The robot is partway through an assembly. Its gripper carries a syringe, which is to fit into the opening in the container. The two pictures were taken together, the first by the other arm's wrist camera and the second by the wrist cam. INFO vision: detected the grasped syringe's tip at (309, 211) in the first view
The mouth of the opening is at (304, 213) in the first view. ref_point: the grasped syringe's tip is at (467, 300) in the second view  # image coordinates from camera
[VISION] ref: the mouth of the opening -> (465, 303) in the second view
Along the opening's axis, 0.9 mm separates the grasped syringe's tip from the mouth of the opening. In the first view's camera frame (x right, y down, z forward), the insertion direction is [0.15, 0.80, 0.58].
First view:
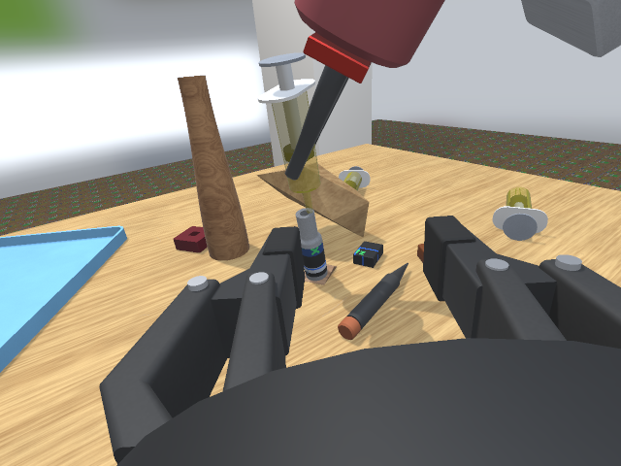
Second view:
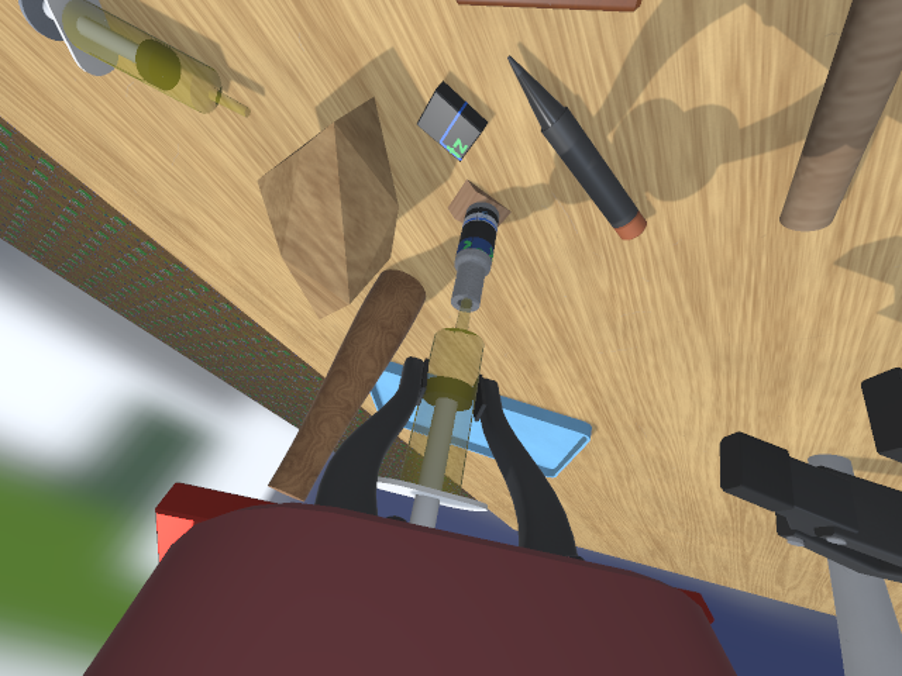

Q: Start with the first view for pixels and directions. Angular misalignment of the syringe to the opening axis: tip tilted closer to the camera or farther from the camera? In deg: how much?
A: 0°

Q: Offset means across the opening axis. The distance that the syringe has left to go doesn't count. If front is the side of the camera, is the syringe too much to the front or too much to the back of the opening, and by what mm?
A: Too much to the front, 1 mm.

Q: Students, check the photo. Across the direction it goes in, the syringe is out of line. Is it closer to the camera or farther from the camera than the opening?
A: Closer

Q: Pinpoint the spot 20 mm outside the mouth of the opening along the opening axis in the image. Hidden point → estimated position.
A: (299, 187)

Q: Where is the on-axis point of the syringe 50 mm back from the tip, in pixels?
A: (296, 140)

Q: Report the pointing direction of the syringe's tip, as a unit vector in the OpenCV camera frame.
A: [0.15, 0.80, 0.58]

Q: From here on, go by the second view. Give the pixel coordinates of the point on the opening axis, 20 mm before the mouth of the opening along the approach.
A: (457, 343)

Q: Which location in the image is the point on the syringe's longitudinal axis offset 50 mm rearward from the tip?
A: (444, 411)

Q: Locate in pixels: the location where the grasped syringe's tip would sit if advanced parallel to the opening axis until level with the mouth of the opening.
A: (467, 299)

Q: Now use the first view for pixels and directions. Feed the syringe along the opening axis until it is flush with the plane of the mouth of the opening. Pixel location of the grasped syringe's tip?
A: (310, 212)
